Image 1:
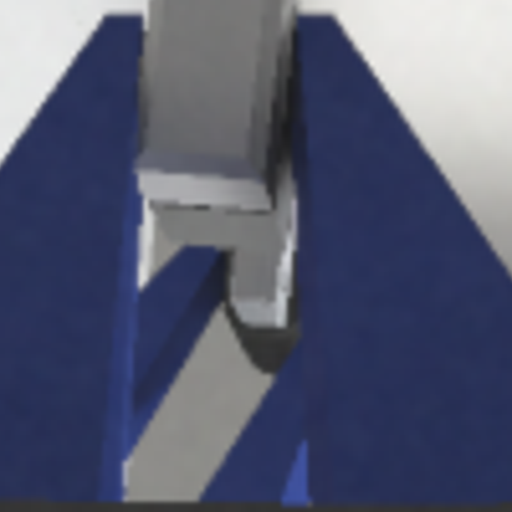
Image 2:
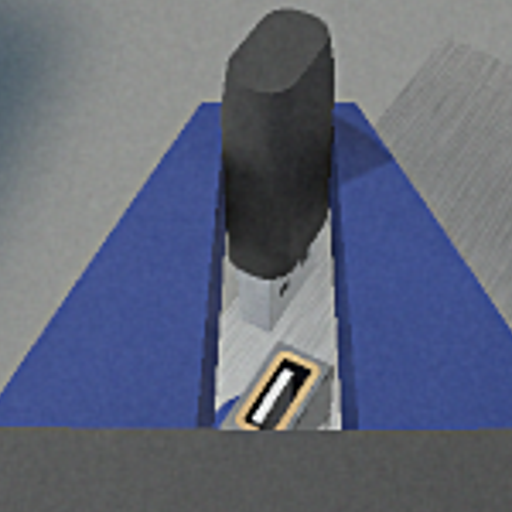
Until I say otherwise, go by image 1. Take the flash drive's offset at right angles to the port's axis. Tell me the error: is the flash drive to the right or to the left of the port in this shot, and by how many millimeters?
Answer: To the left, 1.2 millimeters
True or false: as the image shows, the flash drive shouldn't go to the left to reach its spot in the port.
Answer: True
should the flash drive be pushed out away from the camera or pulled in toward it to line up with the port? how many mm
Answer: pushed out away from the camera, 0.9 mm
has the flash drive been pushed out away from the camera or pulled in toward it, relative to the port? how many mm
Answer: pulled in toward the camera, 0.9 mm
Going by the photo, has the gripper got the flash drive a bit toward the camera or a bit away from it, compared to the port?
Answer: A bit toward the camera, 0.9 mm.
